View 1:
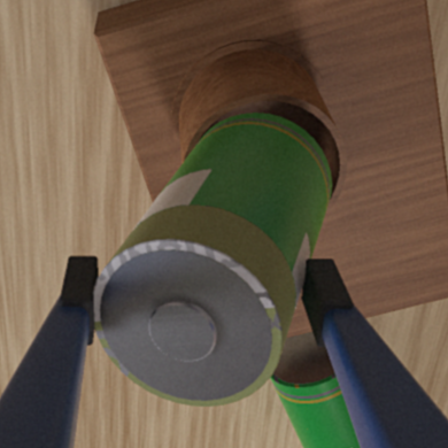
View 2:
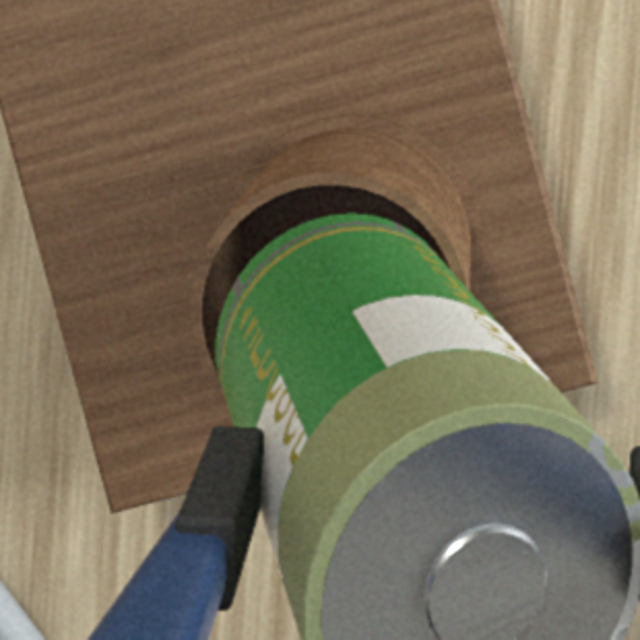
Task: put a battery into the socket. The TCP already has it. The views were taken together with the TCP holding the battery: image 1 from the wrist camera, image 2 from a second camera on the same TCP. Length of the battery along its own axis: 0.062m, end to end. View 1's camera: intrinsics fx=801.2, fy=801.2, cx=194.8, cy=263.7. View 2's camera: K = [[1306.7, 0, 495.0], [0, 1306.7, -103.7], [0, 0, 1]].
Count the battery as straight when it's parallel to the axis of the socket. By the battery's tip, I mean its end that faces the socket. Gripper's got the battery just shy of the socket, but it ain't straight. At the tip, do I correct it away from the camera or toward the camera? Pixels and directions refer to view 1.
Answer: Toward
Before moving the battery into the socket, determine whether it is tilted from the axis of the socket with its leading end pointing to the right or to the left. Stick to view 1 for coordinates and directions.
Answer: right
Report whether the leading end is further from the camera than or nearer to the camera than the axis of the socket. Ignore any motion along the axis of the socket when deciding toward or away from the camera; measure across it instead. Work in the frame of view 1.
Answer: nearer
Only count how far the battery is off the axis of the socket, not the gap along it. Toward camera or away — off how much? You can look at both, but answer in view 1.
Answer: 1.4 mm toward the camera.
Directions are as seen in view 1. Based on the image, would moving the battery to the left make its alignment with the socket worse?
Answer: Yes
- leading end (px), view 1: (259, 181)
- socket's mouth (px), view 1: (264, 172)
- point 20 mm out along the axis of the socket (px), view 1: (275, 213)
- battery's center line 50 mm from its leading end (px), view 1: (201, 294)
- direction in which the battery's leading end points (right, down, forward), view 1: [0.27, -0.49, 0.83]
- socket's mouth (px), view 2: (329, 311)
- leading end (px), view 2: (339, 334)
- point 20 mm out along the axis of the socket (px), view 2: (311, 365)
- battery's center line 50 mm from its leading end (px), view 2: (448, 522)
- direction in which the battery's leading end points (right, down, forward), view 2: [-0.33, -0.06, 0.94]
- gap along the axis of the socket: 6.3 mm
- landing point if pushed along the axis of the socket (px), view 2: (344, 318)
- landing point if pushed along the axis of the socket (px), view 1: (256, 169)
